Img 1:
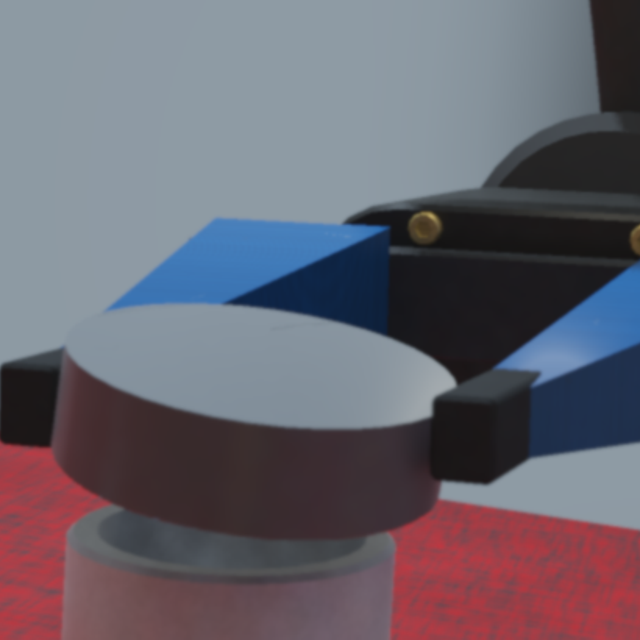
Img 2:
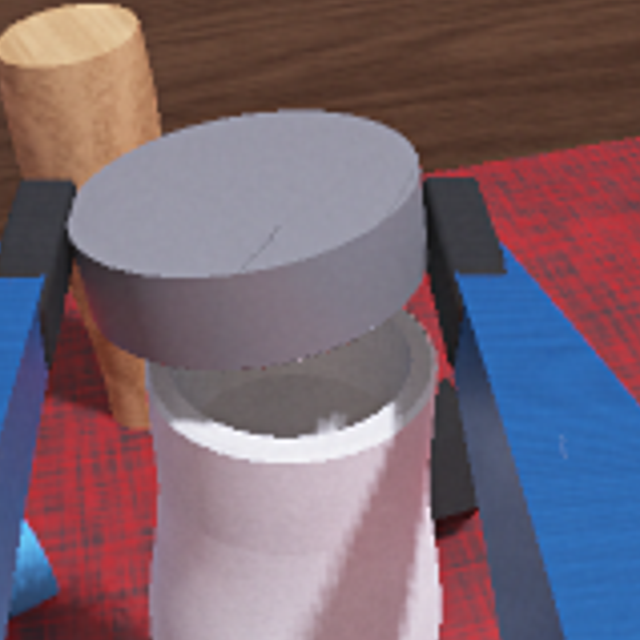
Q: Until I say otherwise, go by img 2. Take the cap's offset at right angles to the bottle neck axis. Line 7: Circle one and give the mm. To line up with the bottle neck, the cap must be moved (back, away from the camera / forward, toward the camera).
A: Forward, toward the camera, 5.3 mm

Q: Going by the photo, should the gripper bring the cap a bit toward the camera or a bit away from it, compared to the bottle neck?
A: A bit toward the camera, 5.3 mm.

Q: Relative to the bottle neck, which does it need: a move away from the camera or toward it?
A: toward

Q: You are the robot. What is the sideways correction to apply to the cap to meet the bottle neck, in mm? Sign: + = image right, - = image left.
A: +3.5 mm

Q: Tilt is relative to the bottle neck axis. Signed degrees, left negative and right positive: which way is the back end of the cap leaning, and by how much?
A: -7°

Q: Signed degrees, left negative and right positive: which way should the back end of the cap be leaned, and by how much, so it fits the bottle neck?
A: +7°

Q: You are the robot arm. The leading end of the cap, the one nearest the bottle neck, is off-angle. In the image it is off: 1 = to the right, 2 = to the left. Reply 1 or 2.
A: 1

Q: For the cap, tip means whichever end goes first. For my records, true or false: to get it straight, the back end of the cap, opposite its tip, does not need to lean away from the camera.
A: True

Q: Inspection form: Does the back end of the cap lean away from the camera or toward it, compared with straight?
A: The back end leans 4° away from the camera.
